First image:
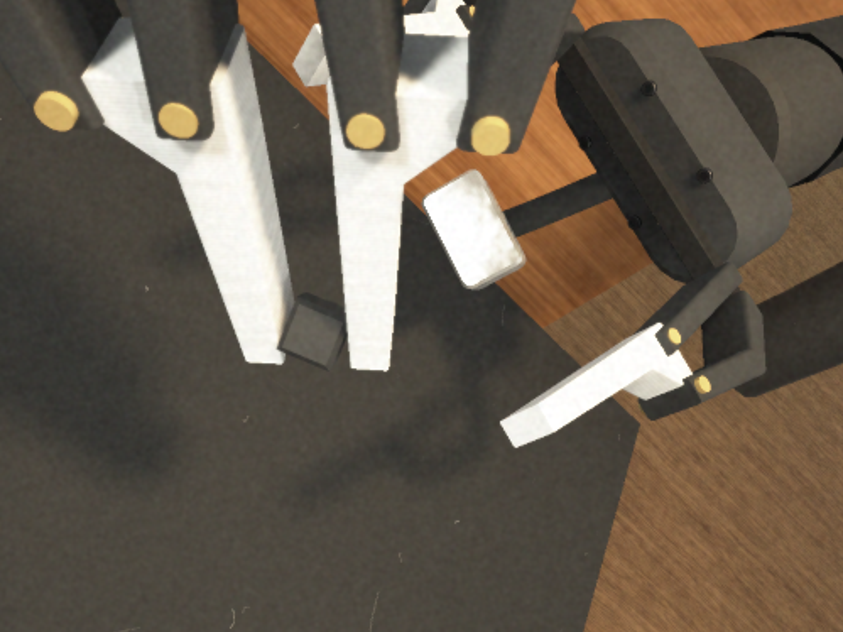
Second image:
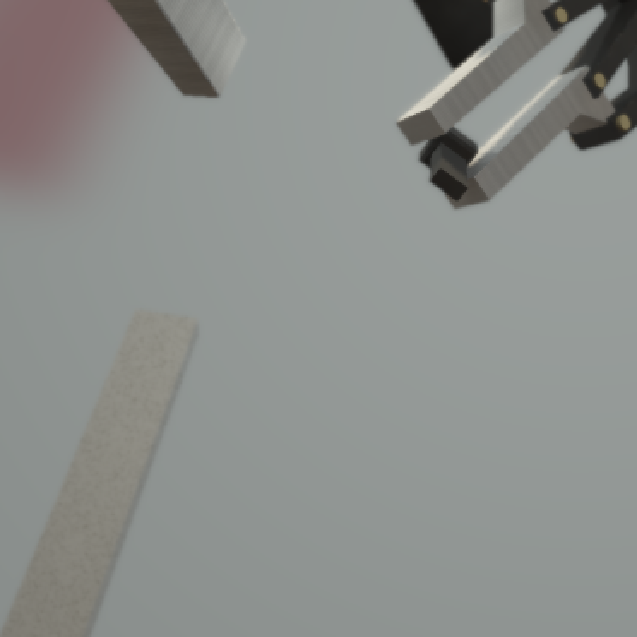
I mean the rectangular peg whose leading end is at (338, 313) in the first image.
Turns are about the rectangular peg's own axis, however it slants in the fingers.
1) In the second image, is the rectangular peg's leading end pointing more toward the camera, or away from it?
Toward

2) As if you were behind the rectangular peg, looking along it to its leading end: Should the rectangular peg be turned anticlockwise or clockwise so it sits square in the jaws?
Anticlockwise

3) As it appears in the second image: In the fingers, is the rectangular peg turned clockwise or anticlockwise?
Anticlockwise

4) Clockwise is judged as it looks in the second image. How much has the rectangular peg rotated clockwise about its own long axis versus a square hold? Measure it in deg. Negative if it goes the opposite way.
-20

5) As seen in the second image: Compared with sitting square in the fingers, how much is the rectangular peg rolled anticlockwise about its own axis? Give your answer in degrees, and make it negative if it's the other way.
20
